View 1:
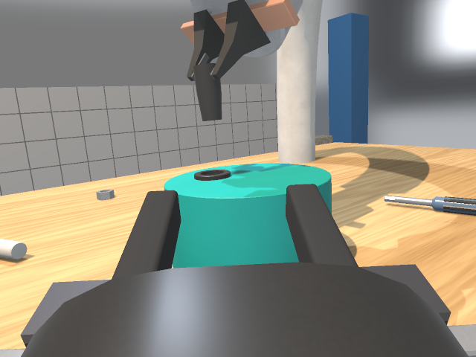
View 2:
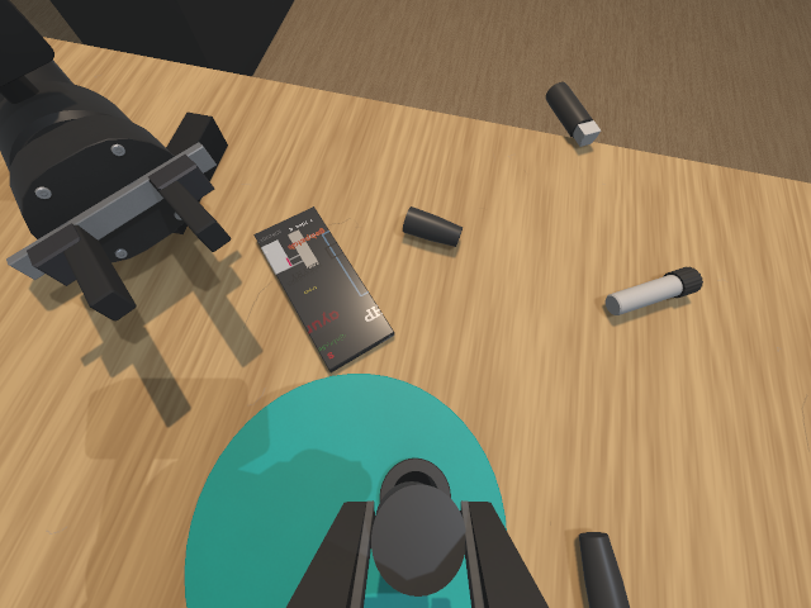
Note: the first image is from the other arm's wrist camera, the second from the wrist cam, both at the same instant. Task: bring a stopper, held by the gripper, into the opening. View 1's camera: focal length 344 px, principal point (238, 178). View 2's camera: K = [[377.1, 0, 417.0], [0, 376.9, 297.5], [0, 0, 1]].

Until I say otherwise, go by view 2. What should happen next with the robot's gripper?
Tilt the stopper's rear end 3° left, pivoting on its tip. Shift the stopper 4.1 mm right. Then push it straight in.

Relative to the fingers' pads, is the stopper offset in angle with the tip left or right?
left
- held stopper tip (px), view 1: (212, 120)
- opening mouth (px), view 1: (212, 172)
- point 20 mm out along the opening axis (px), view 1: (210, 144)
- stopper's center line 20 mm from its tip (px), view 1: (208, 90)
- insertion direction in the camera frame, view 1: [0.06, 0.98, 0.20]
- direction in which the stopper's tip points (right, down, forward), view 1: [0.10, 0.98, 0.16]
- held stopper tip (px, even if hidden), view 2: (405, 511)
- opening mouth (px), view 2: (415, 497)
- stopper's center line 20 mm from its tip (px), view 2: (412, 523)
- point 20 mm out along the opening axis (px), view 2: (418, 503)
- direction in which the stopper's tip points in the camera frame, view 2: [-0.10, 0.38, 0.92]
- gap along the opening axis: 36.5 mm
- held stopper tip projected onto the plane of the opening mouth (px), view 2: (404, 497)
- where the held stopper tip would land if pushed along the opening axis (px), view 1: (216, 173)
